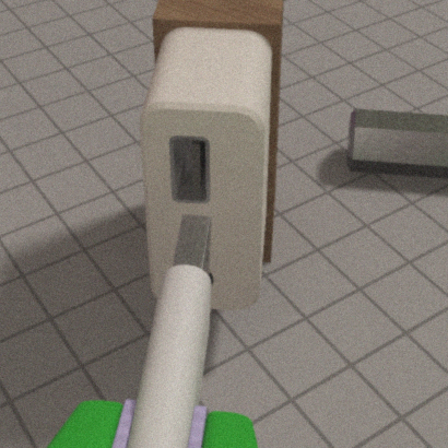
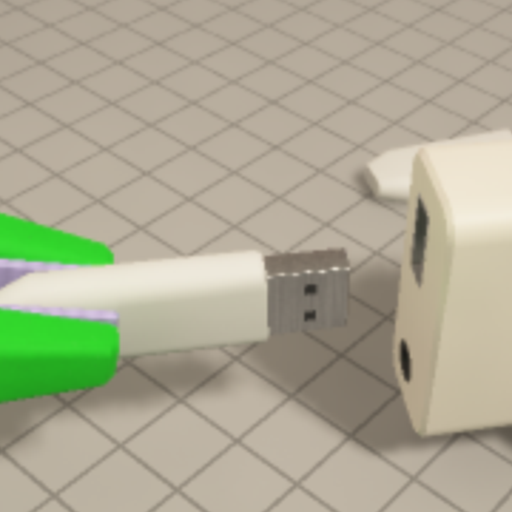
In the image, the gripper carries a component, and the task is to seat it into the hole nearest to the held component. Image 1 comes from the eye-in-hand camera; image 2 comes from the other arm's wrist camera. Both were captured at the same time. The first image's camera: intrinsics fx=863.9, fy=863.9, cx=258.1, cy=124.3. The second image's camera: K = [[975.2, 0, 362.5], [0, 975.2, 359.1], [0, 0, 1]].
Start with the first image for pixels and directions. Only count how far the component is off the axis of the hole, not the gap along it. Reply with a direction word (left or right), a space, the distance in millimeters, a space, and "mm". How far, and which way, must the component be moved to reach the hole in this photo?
left 3.1 mm

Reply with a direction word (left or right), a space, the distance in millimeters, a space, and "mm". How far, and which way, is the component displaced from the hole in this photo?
right 3.1 mm

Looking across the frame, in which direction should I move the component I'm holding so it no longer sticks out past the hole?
To the left.

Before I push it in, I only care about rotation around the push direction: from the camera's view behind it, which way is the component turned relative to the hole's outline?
Clockwise

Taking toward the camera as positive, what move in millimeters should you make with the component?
5.1 mm

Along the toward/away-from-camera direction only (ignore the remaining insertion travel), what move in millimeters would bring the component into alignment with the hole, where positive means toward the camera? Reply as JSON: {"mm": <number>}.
{"mm": 5.1}
